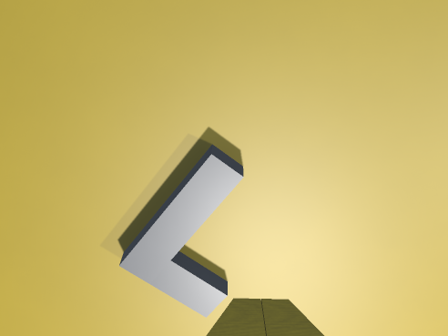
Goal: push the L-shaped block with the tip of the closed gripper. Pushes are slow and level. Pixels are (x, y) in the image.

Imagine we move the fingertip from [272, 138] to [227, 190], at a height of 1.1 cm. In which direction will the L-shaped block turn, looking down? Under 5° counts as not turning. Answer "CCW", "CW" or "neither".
neither
